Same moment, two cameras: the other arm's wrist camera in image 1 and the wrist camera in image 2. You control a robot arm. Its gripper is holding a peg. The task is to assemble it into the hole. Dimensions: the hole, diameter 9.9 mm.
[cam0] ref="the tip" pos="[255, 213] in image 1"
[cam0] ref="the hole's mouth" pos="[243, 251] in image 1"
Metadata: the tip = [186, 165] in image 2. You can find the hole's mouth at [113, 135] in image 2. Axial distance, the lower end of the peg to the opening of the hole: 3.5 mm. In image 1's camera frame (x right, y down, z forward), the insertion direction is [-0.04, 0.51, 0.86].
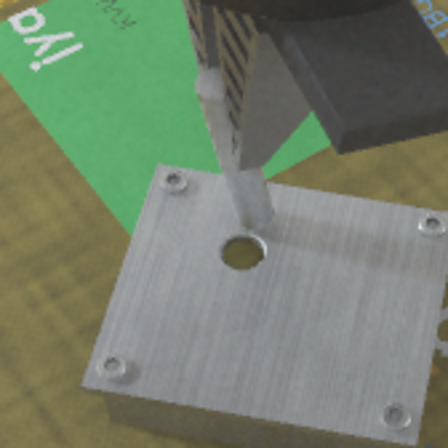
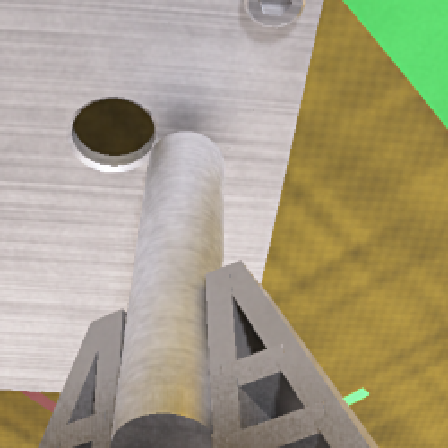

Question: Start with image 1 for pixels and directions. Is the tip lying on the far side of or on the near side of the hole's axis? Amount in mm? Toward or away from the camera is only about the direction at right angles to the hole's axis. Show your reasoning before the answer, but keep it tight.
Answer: Image 1: tip at [255, 213], hole at [243, 251]
Image 2: tip at [186, 165], hole at [113, 135]
Let g be the gap along the axis, d the offset away from image 1's camera, and s the offset to the right in image 1
s ≈ 3.4 mm
In image 1 it looks 8.5 mm out along the axis: 0.59 g + 0.81 d - 0.01 s = 8.5
In image 2 it looks 3.0 mm out along the axis: 0.58 g - 0.21 d + 0.79 s = 3.0
Solving: g = 3.4 mm, d = 8.0 mm
Answer: far side, 8.0 mm
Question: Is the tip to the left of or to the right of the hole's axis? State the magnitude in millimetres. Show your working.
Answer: Tip at [255, 213], hole at [243, 251]
Gap along the axis ≈ 3.5 mm
Pushed straight in, it lands at [255, 223]
Its miss has a component of 14.5 px right
Scale that way ≈ 4.3 px/mm
Offset = 14.5 / 4.3 = 3.4 mm
Answer: right, 3.4 mm
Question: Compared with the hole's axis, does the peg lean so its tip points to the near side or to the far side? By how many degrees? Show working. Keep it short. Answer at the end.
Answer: If it were straight, the peg would be seen about 38° from end-on
It's seen about 36° from end-on
Its back end leans 38 - 36 = 2° to the near side, so its tip points to the far side
Answer: far side, 2 deg
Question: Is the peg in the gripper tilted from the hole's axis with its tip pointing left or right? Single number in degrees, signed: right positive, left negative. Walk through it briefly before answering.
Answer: Tip at [255, 213]
30 mm back along its center line: [231, 132]
If it were straight, that would be at [250, 126]
The difference has a component of 19.2 px left
At about 4.73 px/mm, that's 19.2 / 4.73 = 4.1 mm
Its back end leans asin(4.1 / 30) = 8° that way, so its tip points right
Answer: 8
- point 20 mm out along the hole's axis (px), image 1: [239, 197]
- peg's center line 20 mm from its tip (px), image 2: [178, 264]
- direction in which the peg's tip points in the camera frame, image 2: [0.01, -0.63, 0.77]
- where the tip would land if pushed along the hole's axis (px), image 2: [185, 147]
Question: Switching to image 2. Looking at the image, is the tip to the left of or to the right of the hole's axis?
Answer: right
